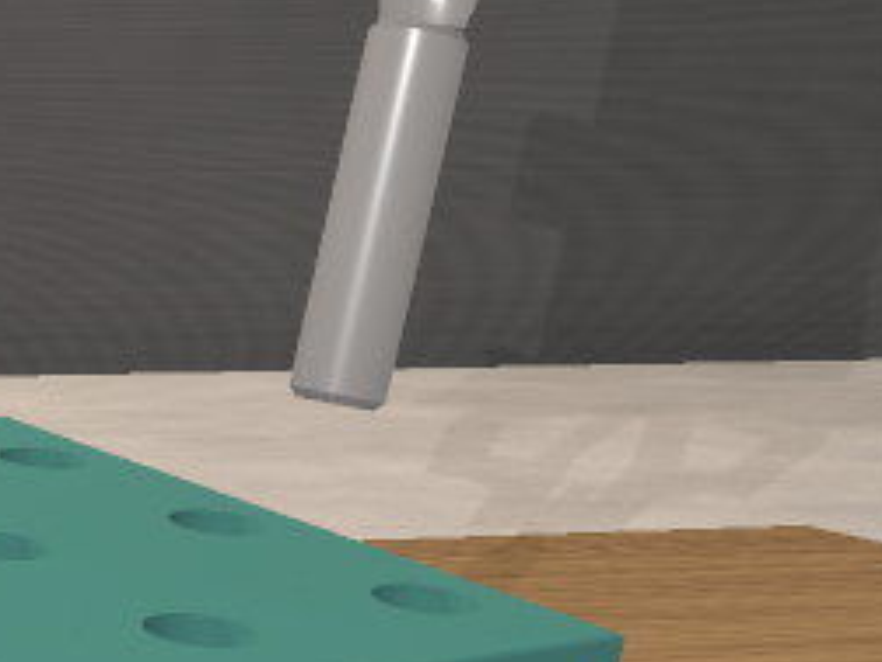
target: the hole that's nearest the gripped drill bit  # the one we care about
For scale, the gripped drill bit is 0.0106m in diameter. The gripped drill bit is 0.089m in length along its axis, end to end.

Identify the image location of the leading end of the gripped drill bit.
(335, 404)
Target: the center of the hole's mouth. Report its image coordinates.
(218, 522)
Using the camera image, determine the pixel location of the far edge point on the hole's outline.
(220, 511)
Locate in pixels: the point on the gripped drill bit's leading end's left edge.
(296, 397)
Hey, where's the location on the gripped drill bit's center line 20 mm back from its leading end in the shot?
(377, 219)
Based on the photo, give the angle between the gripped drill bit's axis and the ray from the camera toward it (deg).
89.7
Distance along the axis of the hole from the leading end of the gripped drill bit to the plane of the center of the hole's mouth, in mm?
15 mm
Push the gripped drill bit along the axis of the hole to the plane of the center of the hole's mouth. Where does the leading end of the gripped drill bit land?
(313, 537)
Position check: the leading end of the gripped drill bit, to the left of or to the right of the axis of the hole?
Right
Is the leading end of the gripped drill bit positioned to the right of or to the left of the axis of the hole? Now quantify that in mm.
11 mm right
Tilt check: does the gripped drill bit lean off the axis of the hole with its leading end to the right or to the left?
Left
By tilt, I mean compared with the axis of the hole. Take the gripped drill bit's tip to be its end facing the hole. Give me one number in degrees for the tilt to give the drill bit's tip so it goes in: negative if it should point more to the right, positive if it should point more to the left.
-4.0°
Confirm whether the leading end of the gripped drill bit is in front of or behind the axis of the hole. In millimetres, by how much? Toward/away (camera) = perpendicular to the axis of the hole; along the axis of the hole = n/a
1 mm in front
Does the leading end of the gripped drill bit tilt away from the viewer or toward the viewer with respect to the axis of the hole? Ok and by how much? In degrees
10.3° toward
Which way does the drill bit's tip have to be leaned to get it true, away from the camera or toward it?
Away
